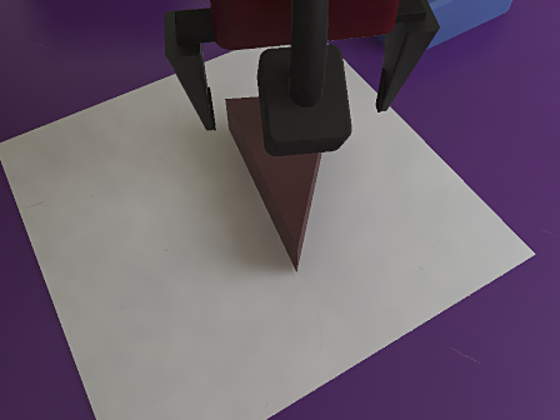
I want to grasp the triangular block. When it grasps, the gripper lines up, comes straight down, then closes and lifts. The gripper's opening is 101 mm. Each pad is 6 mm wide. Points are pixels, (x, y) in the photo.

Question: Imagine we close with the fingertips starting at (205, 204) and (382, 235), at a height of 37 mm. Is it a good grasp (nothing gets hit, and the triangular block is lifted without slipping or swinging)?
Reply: No
